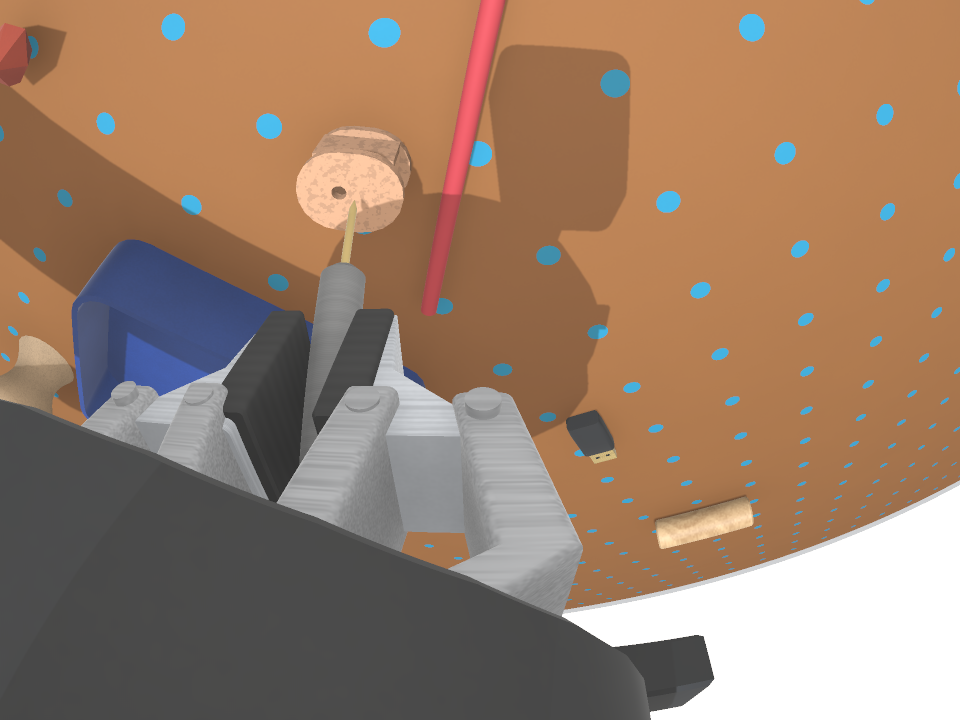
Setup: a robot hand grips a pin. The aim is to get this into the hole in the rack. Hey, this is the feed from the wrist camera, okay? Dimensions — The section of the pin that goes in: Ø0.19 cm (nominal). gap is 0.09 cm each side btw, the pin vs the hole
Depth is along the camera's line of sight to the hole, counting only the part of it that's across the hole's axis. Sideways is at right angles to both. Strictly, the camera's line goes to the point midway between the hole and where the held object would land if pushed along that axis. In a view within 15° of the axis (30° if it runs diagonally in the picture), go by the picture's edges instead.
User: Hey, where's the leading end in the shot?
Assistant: (354, 200)
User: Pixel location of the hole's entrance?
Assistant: (338, 193)
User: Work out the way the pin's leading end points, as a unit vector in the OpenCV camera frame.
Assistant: [-0.04, -0.90, 0.43]
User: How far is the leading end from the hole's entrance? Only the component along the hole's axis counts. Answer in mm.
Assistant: 3.9 mm
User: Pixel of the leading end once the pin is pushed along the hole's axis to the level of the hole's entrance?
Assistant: (357, 192)
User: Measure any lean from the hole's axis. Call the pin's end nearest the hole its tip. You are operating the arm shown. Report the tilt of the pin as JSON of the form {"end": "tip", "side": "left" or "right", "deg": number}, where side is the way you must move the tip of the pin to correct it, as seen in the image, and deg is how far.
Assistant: {"end": "tip", "side": "right", "deg": 10}
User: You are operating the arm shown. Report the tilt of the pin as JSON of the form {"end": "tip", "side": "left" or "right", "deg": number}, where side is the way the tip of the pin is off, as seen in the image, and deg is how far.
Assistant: {"end": "tip", "side": "left", "deg": 10}
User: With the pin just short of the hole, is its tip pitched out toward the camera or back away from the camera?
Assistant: Out toward the camera
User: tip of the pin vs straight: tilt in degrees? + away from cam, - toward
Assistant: -12°
